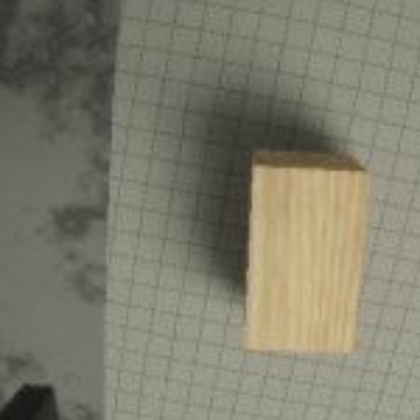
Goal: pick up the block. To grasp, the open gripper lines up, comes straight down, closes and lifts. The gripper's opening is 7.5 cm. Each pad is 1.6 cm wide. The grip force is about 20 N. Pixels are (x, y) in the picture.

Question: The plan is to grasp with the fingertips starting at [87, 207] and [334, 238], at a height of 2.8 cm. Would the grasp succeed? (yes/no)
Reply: no
